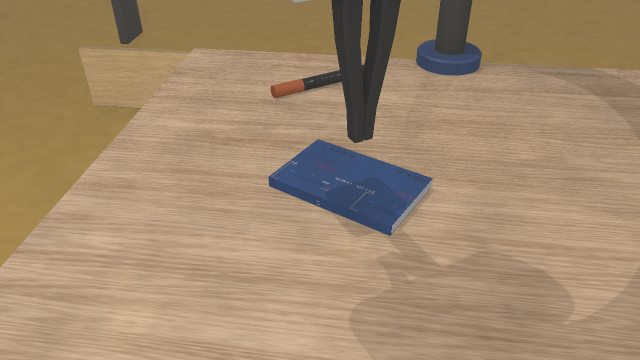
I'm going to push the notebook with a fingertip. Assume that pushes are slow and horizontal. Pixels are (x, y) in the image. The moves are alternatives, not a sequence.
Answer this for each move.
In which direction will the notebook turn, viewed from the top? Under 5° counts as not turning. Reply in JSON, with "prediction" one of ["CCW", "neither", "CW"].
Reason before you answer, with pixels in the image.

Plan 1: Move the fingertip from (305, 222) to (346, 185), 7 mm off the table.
Center of mass: (350, 182)
The line of the push goes through the center of mass.
That leaves almost no lever to turn it.
Answer: {"prediction": "neither"}

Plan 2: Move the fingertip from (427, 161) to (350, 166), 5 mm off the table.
Center of mass: (350, 182)
Looking along the push, its line passes 28 mm right of the center of mass.
Pushing on the right turns it counterclockwise.
Answer: {"prediction": "CCW"}

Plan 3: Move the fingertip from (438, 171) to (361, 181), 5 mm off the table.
Center of mass: (350, 182)
The line of the push goes through the center of mass.
The fingertip meets that side 44° from head-on, so it slides along it, and the force ends up left of the center of mass.
That turns it clockwise.
Answer: {"prediction": "CW"}

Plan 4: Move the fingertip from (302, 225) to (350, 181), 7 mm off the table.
Center of mass: (350, 182)
The line of the push goes through the center of mass.
That leaves almost no lever to turn it.
Answer: {"prediction": "neither"}

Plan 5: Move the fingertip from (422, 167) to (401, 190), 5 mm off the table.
Center of mass: (350, 182)
Looking along the push, its line passes 47 mm left of the center of mass.
Pushing on the left turns it clockwise.
Answer: {"prediction": "CW"}

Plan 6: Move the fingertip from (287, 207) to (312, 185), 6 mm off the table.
Center of mass: (350, 182)
Looking along the push, its line passes 27 mm left of the center of mass.
Pushing on the left turns it clockwise.
Answer: {"prediction": "CW"}
